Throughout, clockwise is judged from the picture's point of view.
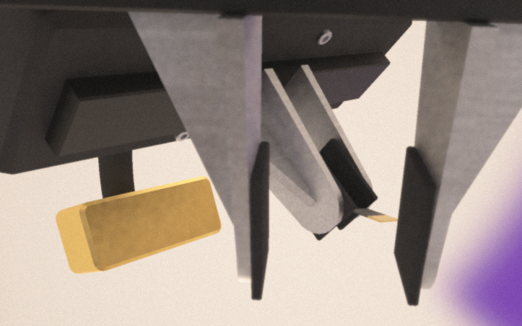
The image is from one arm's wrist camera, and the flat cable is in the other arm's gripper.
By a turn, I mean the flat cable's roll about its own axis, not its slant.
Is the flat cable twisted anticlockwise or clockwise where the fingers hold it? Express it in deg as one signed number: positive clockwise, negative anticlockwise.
14
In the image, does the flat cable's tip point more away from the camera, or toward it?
Toward
